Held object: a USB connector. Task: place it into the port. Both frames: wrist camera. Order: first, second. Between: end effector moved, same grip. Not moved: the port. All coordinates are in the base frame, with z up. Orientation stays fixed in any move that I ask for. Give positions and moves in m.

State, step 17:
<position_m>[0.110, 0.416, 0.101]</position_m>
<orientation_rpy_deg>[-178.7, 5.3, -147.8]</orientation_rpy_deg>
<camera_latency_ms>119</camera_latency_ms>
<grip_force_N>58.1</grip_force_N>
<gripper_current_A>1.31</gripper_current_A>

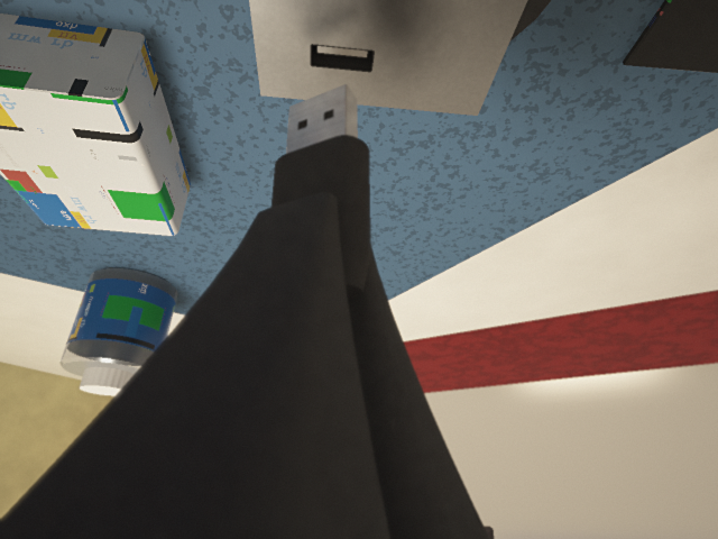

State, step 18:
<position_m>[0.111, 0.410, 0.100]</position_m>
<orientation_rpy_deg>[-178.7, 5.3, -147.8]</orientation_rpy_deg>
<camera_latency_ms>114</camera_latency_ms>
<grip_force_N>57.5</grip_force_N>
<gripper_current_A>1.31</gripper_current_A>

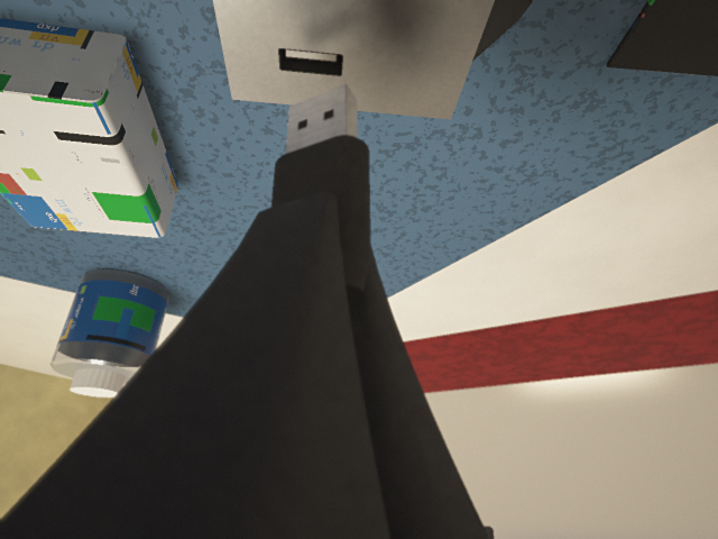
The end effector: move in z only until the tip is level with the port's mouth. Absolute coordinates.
[0.111, 0.410, 0.089]

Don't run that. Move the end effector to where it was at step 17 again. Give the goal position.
[0.110, 0.416, 0.101]
